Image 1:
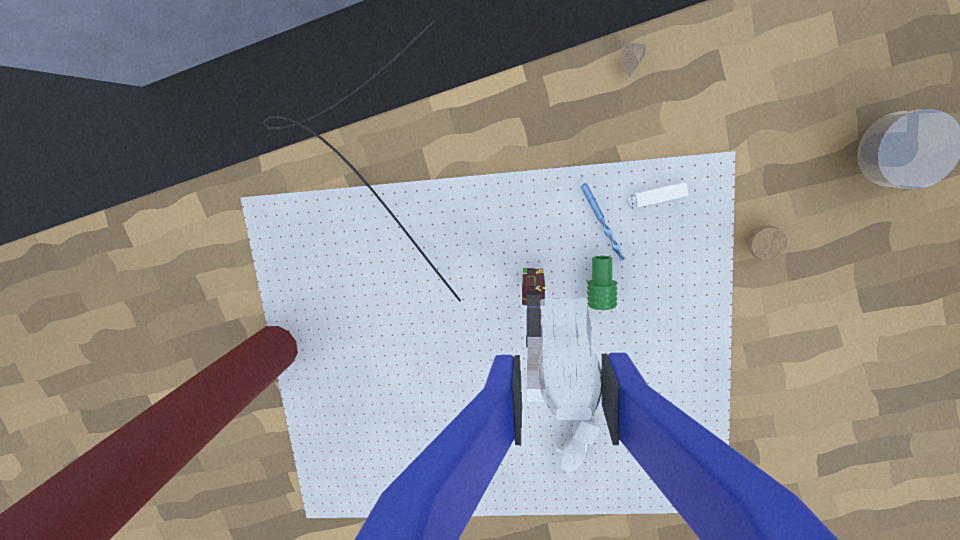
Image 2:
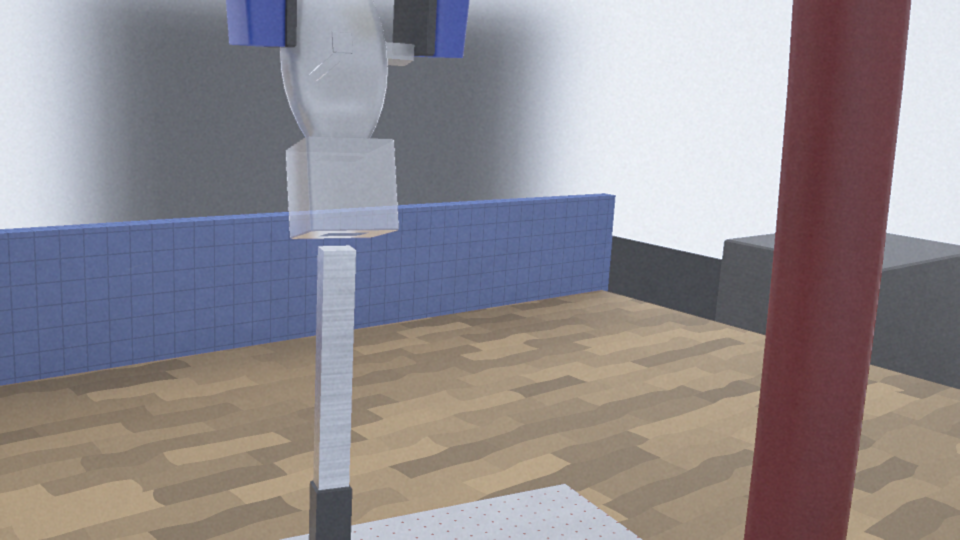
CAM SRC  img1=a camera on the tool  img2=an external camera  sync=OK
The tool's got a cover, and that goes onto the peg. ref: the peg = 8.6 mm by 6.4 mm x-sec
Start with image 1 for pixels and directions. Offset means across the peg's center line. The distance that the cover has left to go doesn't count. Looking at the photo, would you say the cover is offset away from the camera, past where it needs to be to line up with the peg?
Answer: No
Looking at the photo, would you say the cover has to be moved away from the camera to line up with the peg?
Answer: Yes
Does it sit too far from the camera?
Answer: No.
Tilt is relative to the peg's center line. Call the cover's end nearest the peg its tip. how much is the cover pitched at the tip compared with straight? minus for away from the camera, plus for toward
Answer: +16°
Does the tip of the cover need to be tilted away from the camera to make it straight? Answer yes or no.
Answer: yes
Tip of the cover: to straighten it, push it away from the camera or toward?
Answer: Away
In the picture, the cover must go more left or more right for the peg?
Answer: More left
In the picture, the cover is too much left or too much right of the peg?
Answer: Too much right
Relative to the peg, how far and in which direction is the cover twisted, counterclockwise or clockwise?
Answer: It's twisted 4° counterclockwise.
